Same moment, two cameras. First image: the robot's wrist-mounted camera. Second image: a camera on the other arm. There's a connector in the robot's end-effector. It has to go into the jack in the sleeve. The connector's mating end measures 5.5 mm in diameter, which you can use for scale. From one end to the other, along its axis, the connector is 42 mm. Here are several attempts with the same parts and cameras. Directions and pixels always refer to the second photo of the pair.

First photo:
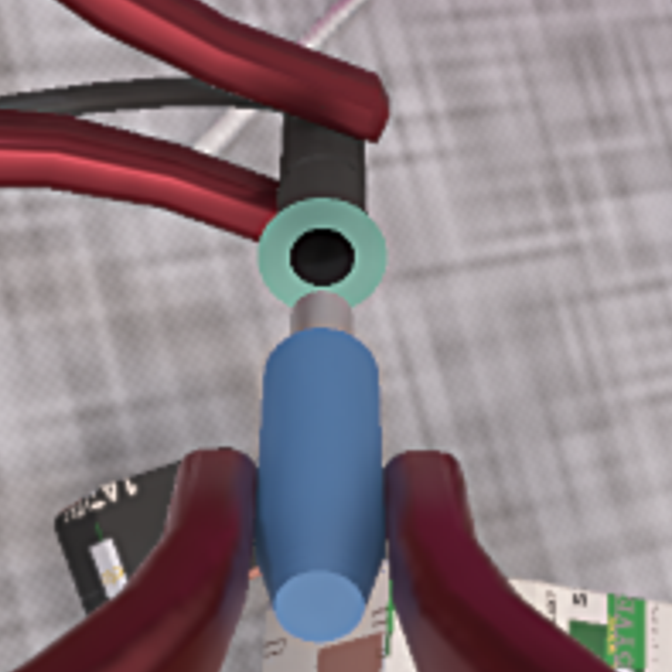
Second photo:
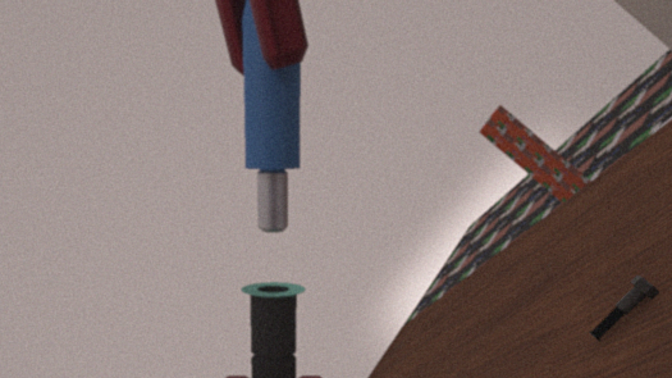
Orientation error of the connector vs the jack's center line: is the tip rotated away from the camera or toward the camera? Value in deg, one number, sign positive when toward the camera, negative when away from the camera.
0

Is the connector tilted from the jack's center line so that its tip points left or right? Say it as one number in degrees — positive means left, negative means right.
0

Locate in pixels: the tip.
(273, 231)

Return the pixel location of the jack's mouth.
(273, 289)

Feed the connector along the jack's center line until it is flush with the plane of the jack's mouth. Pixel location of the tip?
(273, 289)

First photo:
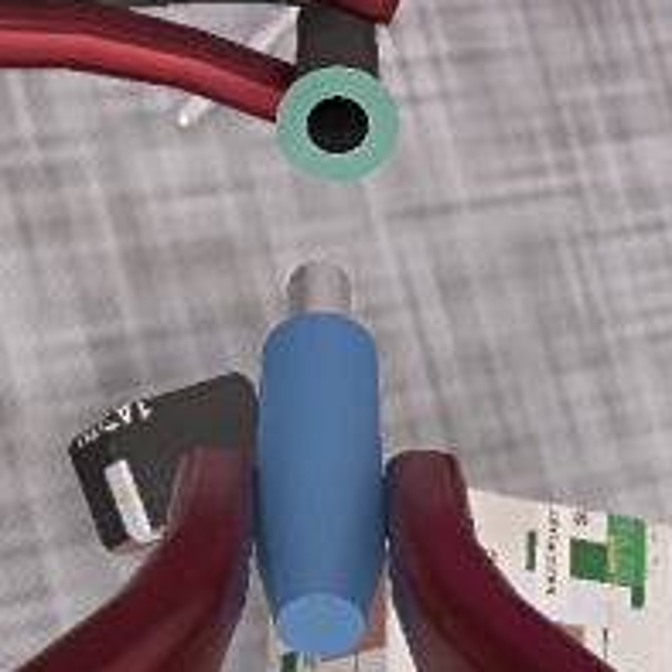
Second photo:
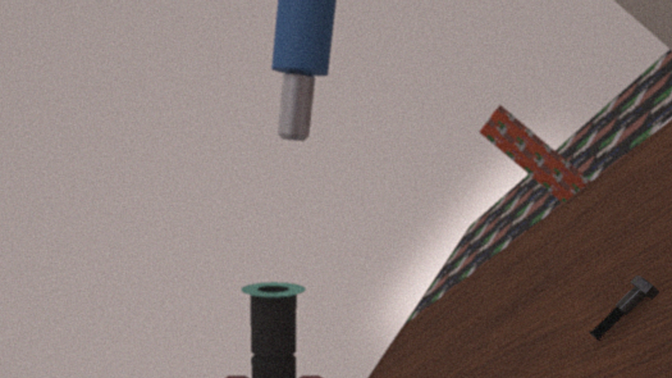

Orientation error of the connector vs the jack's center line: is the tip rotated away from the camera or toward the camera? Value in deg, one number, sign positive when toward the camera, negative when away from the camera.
3

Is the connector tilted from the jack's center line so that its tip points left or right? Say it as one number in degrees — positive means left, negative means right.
6

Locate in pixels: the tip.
(292, 140)

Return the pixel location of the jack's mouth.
(273, 289)

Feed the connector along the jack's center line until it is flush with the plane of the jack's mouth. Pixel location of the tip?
(292, 289)

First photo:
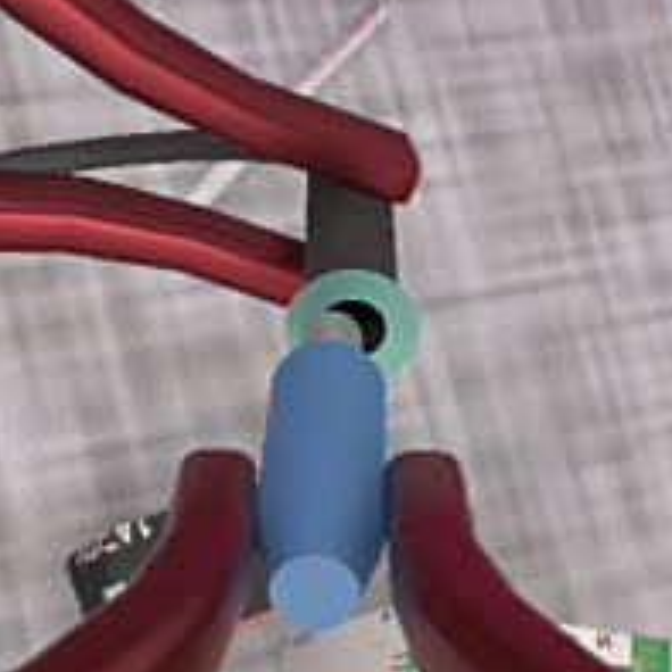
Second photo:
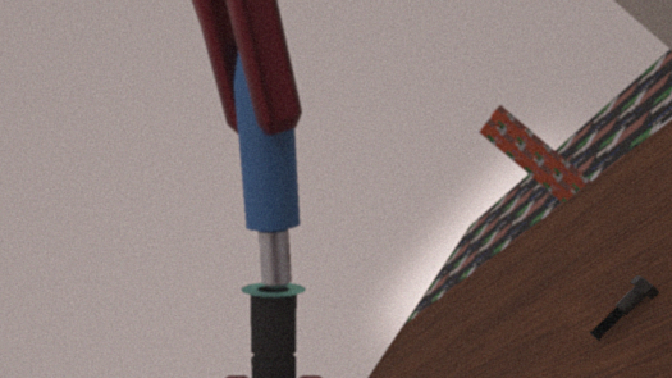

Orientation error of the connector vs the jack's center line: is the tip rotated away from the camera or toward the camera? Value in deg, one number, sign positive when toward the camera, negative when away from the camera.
-3

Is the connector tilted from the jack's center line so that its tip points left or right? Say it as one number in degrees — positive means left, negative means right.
-4

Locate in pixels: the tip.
(277, 285)

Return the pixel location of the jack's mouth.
(273, 289)

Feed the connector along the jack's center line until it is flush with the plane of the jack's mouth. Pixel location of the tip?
(277, 291)
